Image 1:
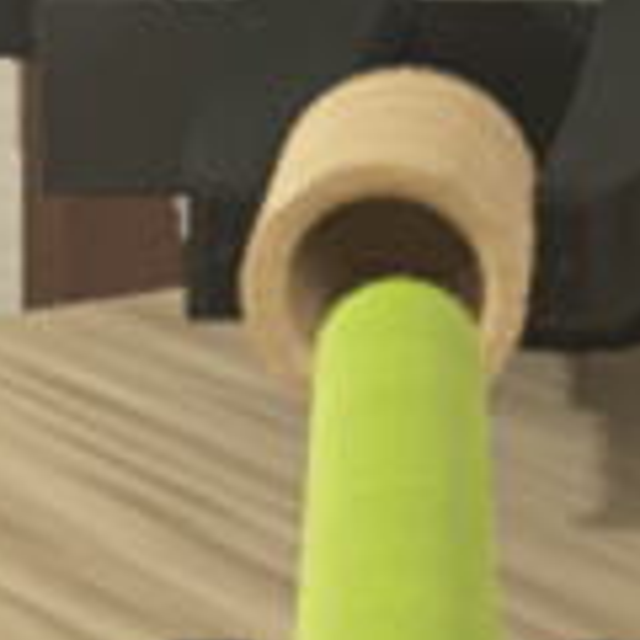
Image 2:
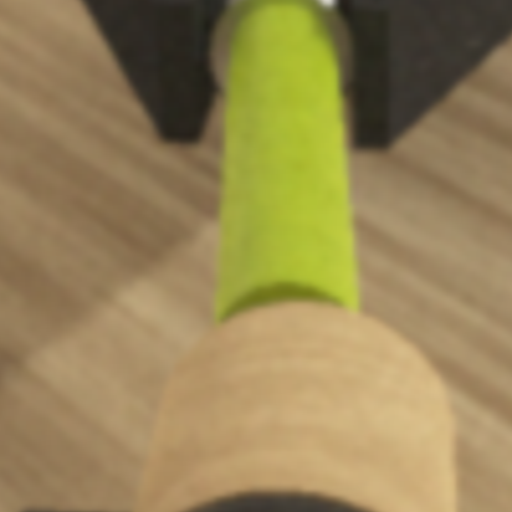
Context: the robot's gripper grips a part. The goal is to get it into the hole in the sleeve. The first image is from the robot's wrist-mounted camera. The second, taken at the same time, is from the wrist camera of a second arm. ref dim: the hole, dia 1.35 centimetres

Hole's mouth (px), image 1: [383, 295]
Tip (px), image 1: [400, 358]
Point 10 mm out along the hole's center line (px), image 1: [371, 345]
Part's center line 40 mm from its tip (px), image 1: [398, 617]
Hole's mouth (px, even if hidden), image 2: [307, 432]
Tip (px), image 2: [288, 349]
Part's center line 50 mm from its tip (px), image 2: [283, 106]
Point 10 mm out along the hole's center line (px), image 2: [314, 362]
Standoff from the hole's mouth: 12.0 mm
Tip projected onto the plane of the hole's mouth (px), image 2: [276, 433]
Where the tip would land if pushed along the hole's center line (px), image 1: [413, 297]

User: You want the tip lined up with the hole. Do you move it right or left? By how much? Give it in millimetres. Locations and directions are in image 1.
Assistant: Left, 1.9 mm

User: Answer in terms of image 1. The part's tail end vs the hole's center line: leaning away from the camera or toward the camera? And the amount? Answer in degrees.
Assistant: Toward, 1°

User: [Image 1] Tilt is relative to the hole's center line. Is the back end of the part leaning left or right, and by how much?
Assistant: Right, 4°

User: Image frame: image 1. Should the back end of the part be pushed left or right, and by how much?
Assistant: Left, 4°

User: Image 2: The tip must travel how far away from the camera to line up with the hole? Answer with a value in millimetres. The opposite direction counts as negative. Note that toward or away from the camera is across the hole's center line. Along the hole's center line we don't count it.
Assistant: -0.4

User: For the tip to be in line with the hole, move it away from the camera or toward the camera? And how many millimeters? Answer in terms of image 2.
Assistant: Toward, 0.4 mm
